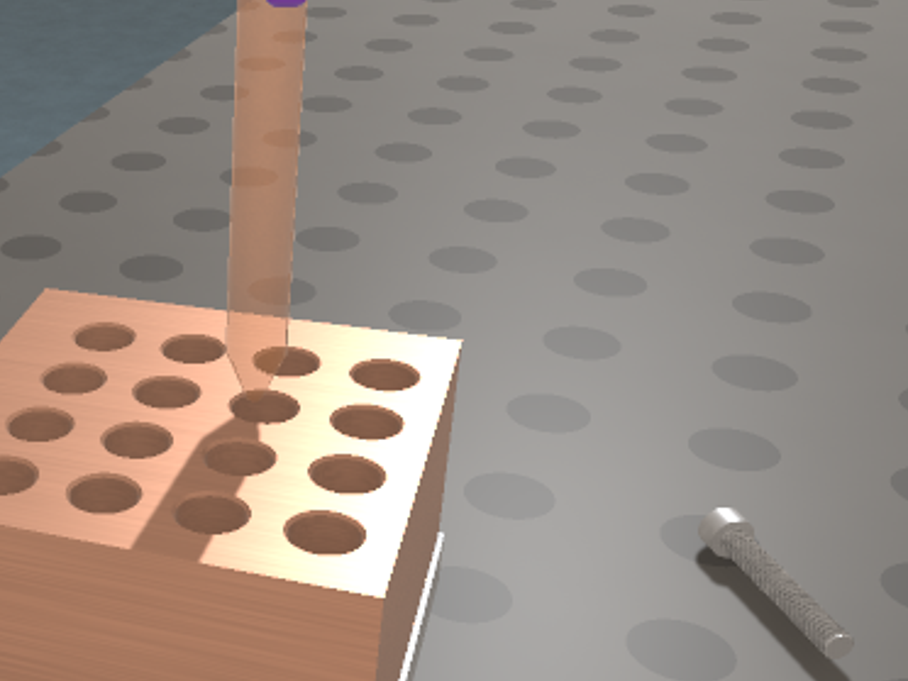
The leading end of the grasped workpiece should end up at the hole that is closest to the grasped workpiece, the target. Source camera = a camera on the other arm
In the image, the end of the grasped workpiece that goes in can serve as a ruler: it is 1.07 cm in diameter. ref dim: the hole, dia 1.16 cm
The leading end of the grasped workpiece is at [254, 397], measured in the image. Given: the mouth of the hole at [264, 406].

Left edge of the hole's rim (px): [231, 404]
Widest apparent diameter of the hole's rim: 65 px
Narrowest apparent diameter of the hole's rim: 31 px
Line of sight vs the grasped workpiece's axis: 61°
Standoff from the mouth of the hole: 1.8 mm
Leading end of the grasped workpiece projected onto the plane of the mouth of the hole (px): [253, 406]
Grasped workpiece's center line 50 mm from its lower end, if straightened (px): [266, 133]
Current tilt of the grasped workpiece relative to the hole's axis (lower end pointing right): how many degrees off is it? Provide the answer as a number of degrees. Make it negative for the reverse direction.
0
